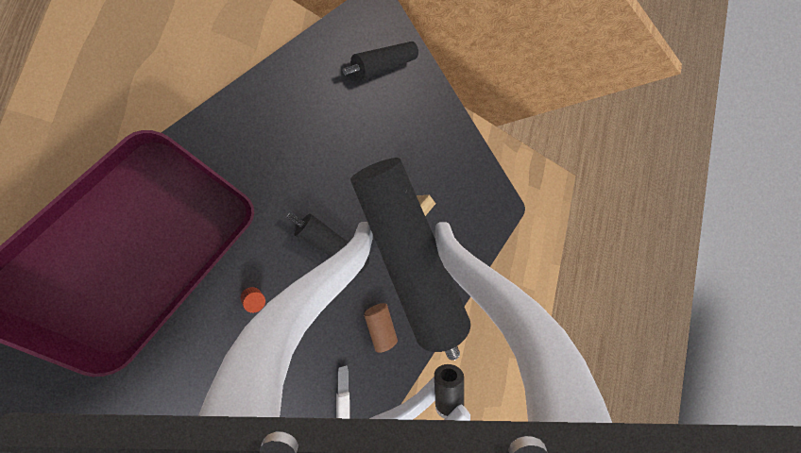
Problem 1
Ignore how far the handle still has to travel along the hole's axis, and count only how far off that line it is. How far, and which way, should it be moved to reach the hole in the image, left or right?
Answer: 2.8 mm left

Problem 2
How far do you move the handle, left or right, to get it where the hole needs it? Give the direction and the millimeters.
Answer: 2.8 mm left

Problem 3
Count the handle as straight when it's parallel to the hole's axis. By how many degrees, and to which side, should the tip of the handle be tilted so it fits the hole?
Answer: 16° to the left

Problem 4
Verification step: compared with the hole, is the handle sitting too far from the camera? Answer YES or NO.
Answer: YES

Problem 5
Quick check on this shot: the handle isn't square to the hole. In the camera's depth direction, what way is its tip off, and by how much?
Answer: Away from the camera, 6°

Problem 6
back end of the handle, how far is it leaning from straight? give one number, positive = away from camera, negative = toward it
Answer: -6°

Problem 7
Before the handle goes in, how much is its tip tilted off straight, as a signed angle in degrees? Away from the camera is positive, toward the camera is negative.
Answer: +6°
